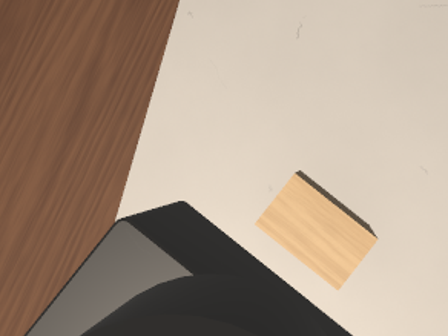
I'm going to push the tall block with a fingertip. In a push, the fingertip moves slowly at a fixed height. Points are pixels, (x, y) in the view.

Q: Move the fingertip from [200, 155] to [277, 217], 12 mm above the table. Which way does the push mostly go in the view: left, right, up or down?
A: right

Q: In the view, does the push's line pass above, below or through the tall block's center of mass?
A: Below it

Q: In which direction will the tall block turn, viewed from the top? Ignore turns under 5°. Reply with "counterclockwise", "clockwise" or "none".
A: counterclockwise
